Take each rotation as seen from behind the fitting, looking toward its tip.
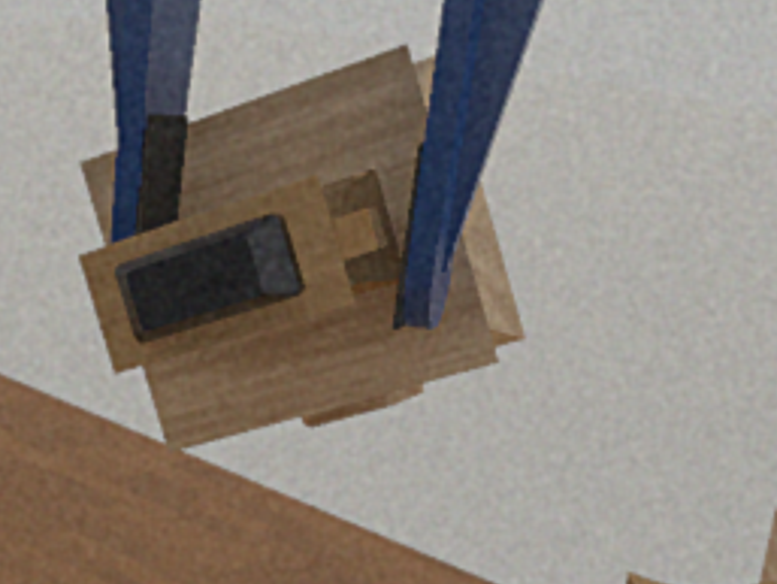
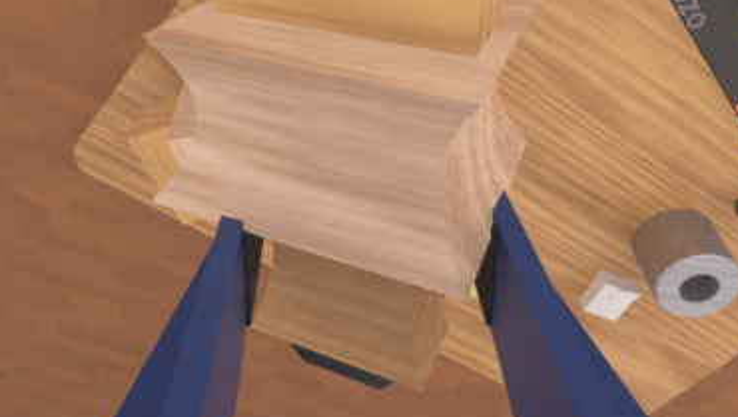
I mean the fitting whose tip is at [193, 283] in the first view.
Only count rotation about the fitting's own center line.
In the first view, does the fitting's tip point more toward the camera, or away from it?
Toward
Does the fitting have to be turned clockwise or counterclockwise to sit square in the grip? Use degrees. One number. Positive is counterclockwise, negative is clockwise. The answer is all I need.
25
